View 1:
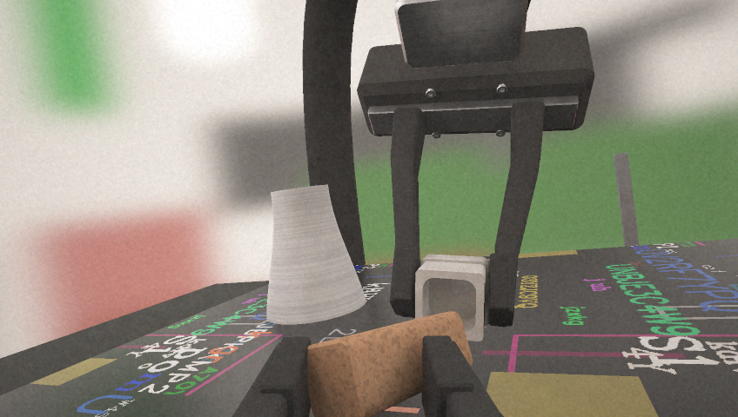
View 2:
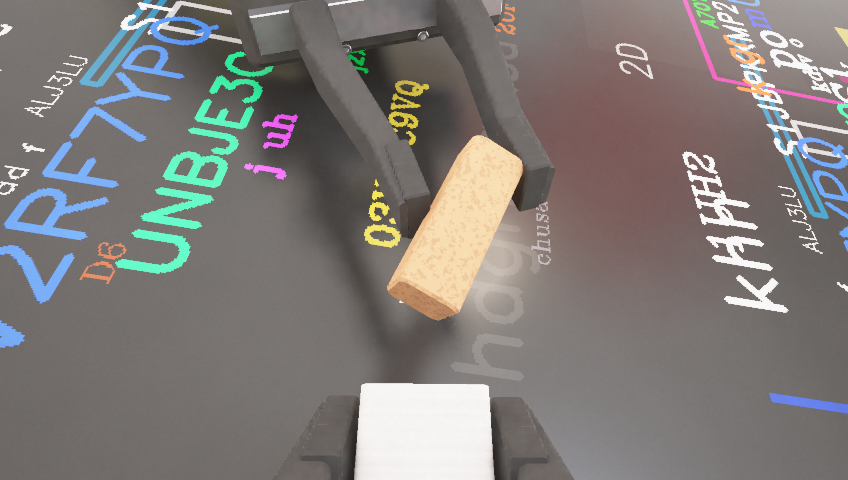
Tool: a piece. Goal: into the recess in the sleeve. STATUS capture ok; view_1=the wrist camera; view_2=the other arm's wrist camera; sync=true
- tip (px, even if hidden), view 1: [444, 342]
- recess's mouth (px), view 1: [448, 304]
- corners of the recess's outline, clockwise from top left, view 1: [422, 277], [476, 280], [475, 333], [422, 327]
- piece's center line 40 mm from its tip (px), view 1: [350, 375]
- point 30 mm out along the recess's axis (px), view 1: [437, 334]
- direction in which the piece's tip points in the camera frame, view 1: [0.66, 0.06, 0.75]
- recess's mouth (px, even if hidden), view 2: [424, 400]
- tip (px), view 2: [420, 302]
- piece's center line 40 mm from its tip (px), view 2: [482, 177]
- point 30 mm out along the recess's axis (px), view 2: [425, 273]
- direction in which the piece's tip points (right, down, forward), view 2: [-0.43, 0.81, -0.40]
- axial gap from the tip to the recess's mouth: 24.4 mm
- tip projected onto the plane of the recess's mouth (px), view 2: [418, 405]
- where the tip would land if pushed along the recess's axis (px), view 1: [452, 317]
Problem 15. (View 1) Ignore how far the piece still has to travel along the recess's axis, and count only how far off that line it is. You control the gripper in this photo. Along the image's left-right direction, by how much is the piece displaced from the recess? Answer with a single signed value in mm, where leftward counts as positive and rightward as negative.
-2.6 mm
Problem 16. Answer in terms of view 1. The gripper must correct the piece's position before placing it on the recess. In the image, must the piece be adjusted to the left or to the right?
To the left
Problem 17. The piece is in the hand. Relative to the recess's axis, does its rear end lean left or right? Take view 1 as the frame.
left
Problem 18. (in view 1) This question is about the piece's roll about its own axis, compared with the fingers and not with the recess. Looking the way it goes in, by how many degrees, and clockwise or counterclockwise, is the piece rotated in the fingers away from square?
It's rotated 16° counterclockwise away from square.
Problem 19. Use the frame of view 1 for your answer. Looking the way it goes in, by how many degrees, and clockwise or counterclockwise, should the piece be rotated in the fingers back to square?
It should be rotated 16° clockwise back to square.
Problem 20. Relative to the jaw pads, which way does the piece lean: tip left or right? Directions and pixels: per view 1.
right
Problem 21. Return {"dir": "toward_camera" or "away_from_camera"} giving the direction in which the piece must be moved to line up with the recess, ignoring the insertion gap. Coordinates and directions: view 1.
{"dir": "toward_camera"}
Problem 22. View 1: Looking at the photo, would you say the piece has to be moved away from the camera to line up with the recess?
No
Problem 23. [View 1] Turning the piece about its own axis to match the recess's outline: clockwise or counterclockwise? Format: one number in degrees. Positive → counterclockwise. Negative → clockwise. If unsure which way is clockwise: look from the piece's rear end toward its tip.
-21
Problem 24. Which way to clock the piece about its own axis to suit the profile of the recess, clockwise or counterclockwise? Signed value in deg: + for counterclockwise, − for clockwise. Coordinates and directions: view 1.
-21
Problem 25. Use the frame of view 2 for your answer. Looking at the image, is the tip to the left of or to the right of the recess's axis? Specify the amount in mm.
left, 1.3 mm
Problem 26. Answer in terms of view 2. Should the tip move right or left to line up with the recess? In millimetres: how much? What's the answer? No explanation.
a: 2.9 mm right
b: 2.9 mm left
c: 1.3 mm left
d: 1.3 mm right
d
